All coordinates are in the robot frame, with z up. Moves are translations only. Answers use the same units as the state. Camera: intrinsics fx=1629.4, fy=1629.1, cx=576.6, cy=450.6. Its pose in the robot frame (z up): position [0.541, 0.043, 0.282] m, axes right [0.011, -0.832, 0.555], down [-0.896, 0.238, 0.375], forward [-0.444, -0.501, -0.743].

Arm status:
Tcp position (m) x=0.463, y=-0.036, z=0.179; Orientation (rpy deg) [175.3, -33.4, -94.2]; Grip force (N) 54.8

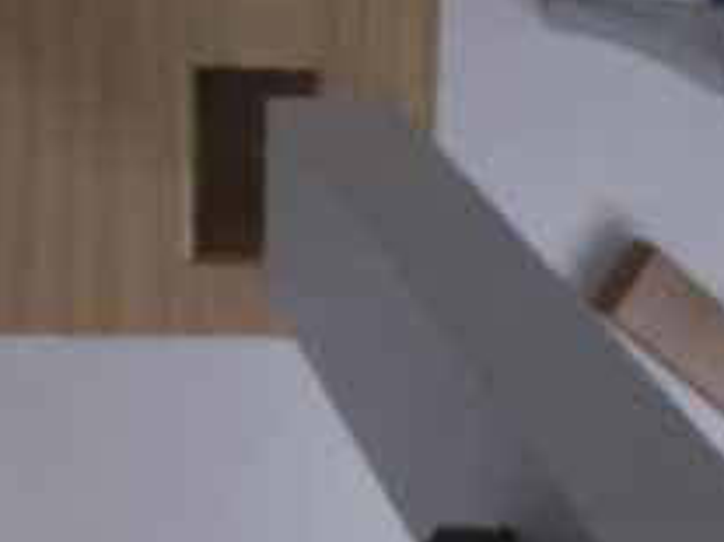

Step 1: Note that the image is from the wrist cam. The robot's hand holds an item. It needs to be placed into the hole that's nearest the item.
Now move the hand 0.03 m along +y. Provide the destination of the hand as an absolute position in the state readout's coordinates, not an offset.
x=0.463, y=-0.006, z=0.179

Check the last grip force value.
54.8 N

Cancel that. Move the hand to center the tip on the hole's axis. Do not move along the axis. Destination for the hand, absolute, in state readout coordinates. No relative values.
x=0.464, y=-0.027, z=0.175
